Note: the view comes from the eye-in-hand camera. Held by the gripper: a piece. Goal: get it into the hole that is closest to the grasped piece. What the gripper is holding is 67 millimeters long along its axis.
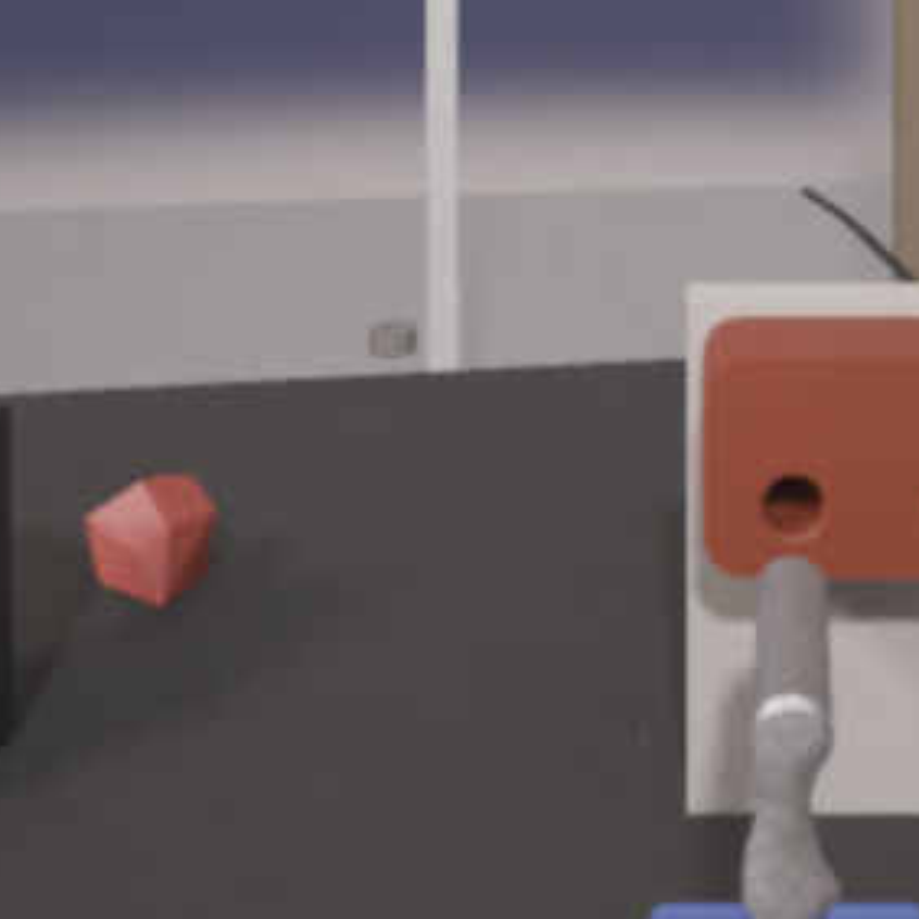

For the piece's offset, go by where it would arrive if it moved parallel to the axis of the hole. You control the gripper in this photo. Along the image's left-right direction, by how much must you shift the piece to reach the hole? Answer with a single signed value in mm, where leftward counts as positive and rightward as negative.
-1.8 mm
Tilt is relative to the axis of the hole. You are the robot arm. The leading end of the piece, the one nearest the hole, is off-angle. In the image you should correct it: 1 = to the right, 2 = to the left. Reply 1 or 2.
2
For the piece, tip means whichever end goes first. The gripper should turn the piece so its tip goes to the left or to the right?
So the tip goes to the left.
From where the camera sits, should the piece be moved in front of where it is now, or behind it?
behind
